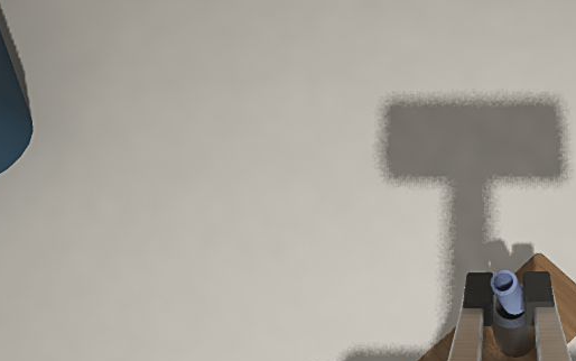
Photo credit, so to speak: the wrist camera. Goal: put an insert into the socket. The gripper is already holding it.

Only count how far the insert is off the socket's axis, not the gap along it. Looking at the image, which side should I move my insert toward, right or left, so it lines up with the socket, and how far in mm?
Left, 1.5 mm
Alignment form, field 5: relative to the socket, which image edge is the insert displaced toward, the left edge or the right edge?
Right edge
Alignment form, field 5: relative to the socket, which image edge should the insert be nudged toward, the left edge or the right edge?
Left edge
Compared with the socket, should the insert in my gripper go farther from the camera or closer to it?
It should go farther from the camera.
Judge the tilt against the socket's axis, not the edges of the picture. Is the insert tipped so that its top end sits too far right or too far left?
left
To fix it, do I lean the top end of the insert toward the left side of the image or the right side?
Right side
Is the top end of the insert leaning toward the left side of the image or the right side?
Left side
